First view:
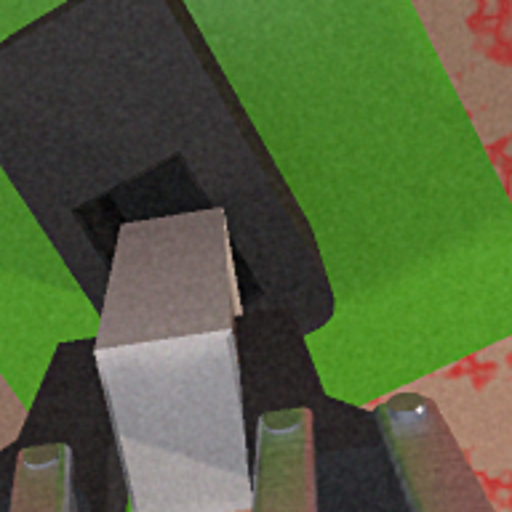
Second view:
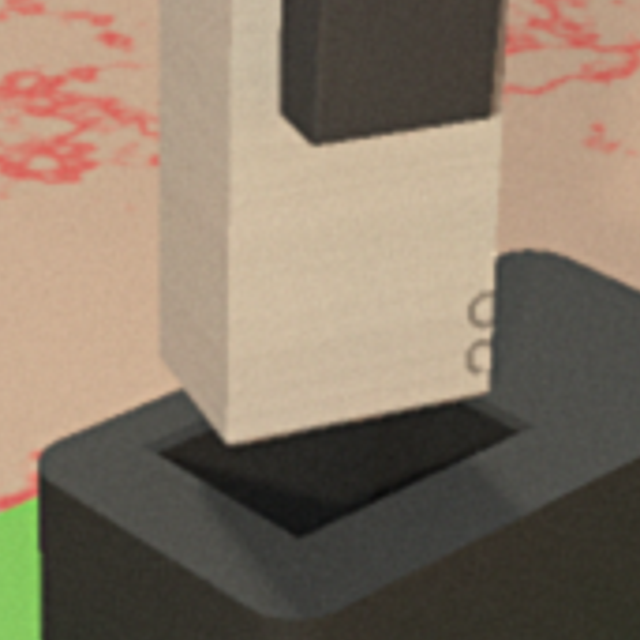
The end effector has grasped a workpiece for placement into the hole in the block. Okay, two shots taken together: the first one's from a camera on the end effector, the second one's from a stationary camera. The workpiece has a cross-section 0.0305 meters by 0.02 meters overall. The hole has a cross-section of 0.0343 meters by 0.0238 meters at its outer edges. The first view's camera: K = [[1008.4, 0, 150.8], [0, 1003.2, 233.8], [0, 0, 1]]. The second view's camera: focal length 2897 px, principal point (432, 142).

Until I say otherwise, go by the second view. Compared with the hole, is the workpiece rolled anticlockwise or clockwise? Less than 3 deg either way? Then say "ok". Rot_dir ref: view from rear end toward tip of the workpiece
clockwise
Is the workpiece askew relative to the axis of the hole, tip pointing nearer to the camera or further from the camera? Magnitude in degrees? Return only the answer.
0 deg
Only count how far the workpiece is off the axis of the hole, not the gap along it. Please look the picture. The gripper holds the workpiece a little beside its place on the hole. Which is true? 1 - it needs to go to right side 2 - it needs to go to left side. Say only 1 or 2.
1
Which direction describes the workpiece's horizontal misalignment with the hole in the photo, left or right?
Left
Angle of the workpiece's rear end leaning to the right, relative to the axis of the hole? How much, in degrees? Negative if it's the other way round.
0
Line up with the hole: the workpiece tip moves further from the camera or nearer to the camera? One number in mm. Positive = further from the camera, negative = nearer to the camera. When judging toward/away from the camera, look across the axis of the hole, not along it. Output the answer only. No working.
+4
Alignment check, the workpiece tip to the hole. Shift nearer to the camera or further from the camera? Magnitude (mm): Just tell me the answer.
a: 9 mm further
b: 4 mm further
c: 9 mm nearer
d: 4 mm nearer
b
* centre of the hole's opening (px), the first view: (169, 253)
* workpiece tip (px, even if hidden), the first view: (186, 284)
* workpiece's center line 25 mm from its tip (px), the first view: (184, 340)
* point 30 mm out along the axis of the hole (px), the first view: (164, 314)
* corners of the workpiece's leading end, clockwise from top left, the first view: (127, 226), (218, 210), (242, 341), (155, 355)
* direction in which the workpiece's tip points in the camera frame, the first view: [0.04, -0.35, 0.94]
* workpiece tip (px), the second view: (322, 381)
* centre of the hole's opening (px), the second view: (340, 435)
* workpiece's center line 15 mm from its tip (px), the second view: (325, 258)
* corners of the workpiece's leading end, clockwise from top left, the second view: (170, 367), (406, 322), (476, 395), (231, 445)
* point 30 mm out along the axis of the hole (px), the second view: (347, 192)
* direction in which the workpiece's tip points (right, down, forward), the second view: [-0.04, 0.91, 0.41]
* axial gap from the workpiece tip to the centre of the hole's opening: 9 mm
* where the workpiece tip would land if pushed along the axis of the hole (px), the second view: (320, 454)
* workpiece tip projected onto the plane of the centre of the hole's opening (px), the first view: (186, 267)
